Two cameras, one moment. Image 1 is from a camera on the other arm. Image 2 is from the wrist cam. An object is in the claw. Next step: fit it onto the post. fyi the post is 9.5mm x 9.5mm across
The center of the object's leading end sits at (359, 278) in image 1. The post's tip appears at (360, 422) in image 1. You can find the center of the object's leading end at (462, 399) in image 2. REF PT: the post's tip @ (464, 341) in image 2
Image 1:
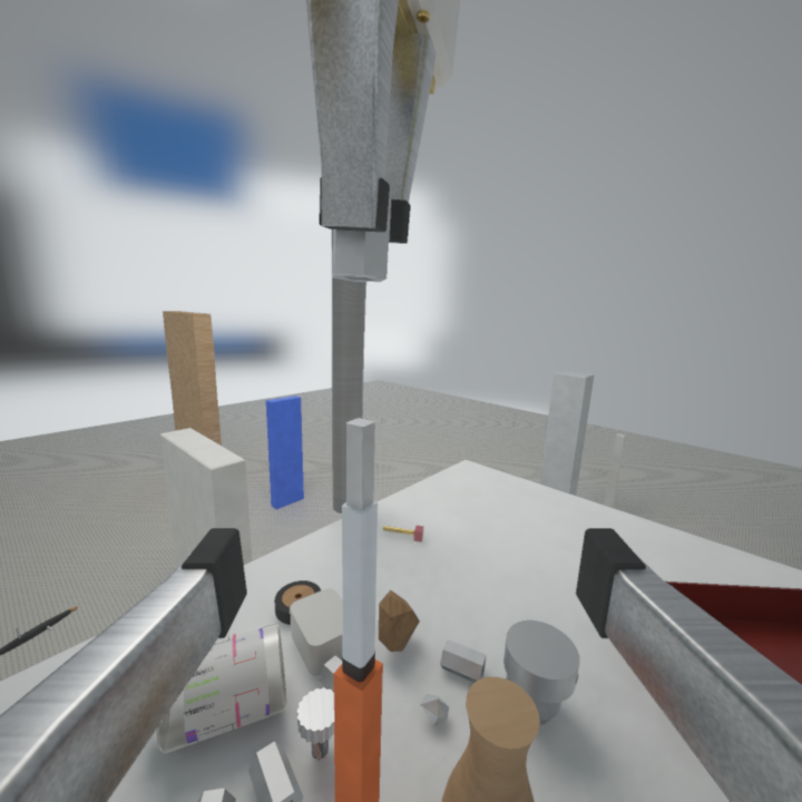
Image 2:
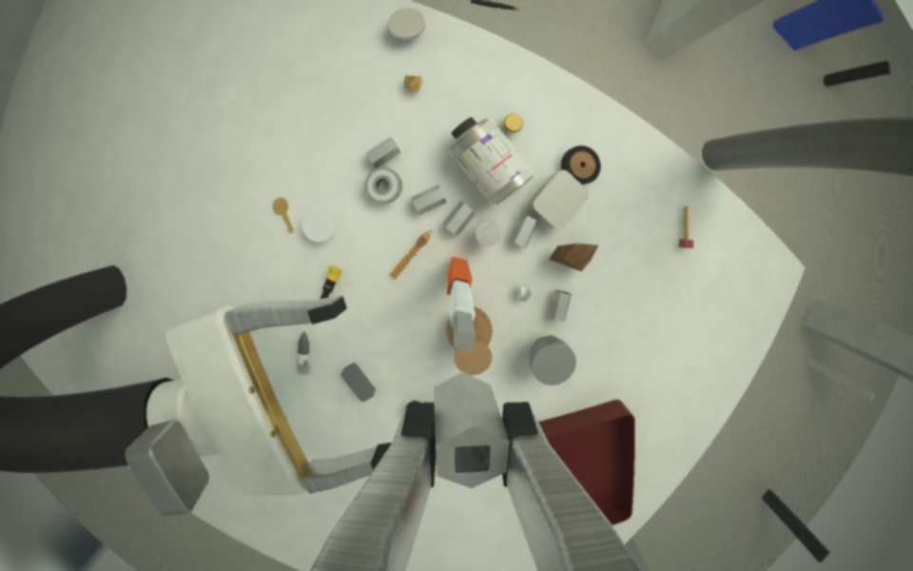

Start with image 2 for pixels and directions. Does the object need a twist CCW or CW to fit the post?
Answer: It needs a 15° twist CW.
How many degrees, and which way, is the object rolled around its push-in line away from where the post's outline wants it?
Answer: 15° counterclockwise.
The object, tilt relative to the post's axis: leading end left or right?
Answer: left
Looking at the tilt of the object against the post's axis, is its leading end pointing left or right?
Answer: left
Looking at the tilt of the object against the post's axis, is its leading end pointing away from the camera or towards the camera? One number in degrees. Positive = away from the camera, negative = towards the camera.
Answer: -1
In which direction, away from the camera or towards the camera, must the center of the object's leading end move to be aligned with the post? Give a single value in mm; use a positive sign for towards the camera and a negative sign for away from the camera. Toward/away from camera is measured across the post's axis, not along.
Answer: -0.4
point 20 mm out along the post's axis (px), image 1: (361, 377)
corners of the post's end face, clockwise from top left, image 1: (345, 422), (358, 418), (375, 421), (363, 426)
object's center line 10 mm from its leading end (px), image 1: (360, 252)
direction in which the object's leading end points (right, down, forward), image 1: [-0.06, 0.98, 0.18]
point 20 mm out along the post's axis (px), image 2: (466, 357)
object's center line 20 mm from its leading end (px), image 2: (467, 431)
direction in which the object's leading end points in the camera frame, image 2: [-0.07, -0.22, 0.97]
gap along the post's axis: 60.2 mm
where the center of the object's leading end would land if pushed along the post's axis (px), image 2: (459, 341)
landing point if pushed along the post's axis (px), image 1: (358, 424)
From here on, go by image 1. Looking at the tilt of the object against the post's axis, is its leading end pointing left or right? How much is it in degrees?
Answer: 2° left
